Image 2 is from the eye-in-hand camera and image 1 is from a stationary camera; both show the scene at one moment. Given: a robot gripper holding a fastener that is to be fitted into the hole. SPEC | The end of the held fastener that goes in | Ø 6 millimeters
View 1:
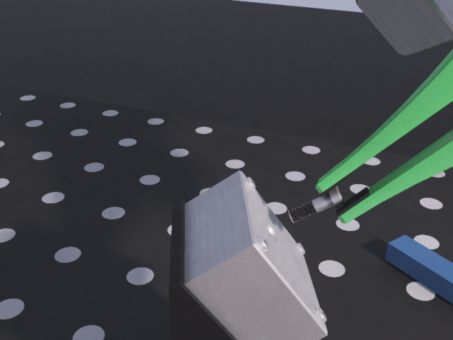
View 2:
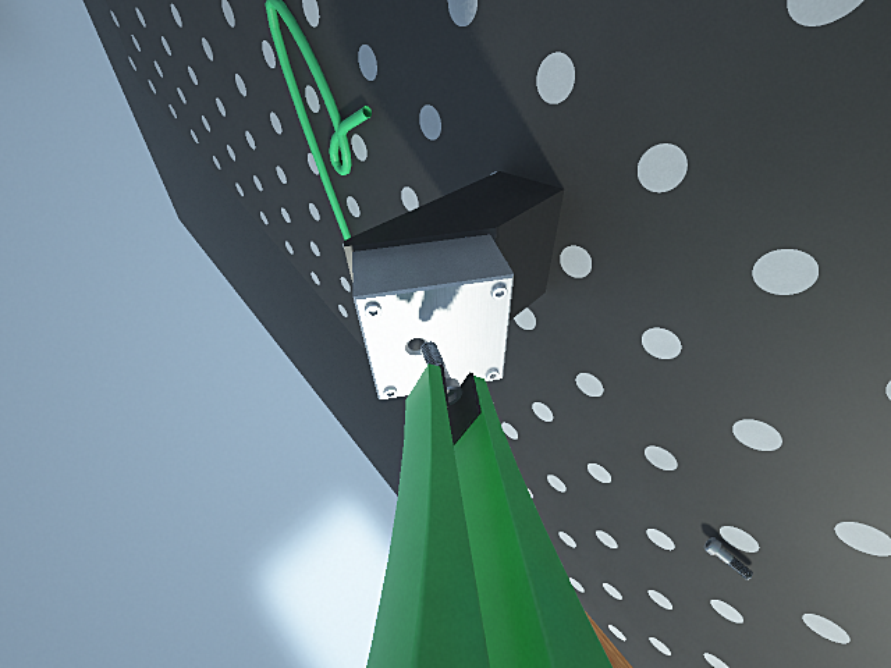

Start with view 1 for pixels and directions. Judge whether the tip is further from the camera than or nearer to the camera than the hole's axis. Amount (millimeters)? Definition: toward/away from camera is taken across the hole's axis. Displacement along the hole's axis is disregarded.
8 mm further
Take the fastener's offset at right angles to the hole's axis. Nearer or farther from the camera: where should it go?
nearer
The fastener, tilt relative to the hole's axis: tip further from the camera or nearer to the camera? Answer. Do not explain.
Nearer
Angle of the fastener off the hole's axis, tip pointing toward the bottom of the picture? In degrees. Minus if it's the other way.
-7
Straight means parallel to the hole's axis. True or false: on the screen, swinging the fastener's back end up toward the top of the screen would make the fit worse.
False
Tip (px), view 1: (290, 216)
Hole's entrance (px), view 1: (271, 232)
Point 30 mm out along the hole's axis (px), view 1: (335, 195)
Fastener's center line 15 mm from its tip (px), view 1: (323, 202)
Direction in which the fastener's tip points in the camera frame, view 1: [-0.89, 0.41, 0.19]
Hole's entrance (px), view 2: (417, 346)
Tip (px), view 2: (428, 347)
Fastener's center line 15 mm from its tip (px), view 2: (441, 379)
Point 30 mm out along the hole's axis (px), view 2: (430, 411)
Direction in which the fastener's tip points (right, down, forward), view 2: [-0.31, -0.66, 0.69]
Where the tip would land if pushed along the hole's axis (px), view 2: (424, 330)
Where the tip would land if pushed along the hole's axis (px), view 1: (273, 227)
